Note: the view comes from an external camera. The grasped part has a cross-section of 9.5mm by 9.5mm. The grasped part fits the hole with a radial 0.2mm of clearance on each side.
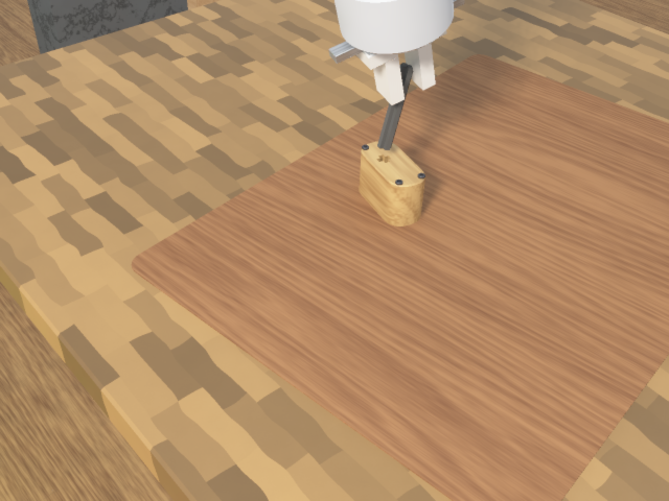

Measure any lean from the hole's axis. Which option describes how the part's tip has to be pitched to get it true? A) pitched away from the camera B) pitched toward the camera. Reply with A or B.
A
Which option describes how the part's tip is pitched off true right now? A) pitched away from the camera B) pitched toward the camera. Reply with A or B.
B
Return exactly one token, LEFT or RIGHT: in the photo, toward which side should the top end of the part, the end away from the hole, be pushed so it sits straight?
LEFT
